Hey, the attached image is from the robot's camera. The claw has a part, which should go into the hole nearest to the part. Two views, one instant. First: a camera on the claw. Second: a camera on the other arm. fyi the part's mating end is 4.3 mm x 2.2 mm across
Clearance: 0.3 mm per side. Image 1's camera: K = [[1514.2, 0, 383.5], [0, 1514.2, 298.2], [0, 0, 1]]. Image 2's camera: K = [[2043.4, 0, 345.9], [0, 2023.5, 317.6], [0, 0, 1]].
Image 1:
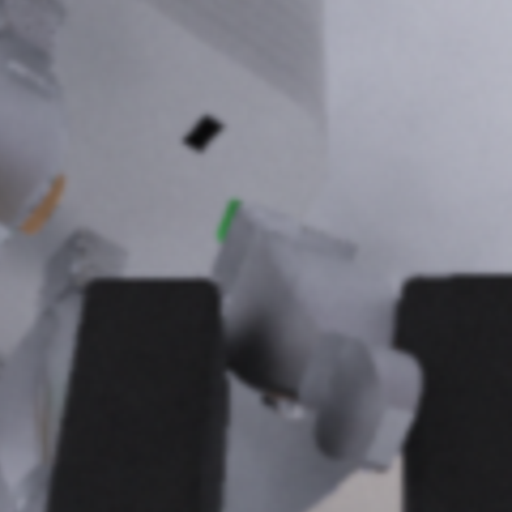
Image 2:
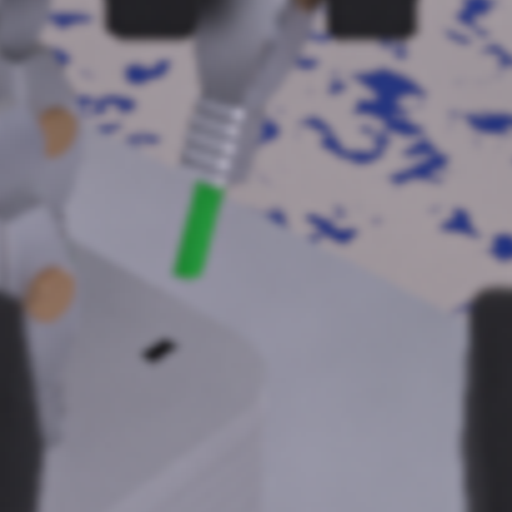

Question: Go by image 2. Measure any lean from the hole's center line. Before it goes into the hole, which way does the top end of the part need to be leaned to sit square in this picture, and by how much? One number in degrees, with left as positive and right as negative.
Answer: 14°

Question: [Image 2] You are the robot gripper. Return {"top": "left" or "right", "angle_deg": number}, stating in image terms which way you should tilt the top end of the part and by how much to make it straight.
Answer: {"top": "left", "angle_deg": 14}

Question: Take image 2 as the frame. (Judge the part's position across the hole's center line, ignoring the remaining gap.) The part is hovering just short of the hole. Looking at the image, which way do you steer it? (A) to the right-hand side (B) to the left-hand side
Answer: B

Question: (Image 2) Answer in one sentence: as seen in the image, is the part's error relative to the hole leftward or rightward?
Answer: Its error is rightward.

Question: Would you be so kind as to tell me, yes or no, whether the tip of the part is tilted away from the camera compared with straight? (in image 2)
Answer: No

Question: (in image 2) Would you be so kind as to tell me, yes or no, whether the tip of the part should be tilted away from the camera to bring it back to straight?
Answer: Yes

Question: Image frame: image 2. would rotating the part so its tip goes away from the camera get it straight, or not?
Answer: yes

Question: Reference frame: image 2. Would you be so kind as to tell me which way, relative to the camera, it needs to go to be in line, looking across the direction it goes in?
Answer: Away from the camera
